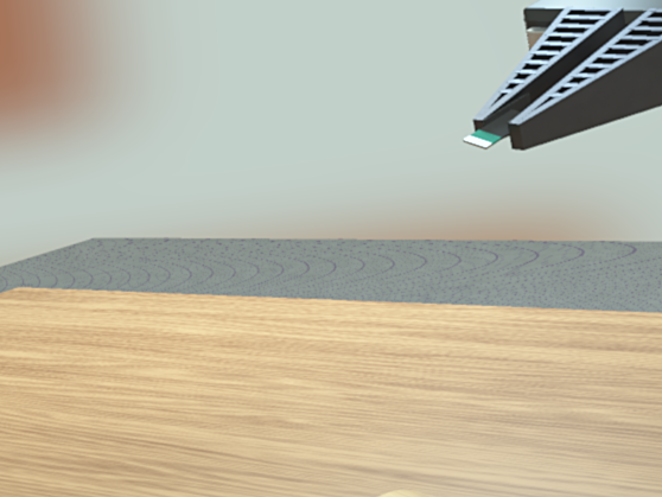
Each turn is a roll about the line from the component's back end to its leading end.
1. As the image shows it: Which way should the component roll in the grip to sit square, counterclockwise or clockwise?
counterclockwise
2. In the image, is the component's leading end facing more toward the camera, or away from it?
toward
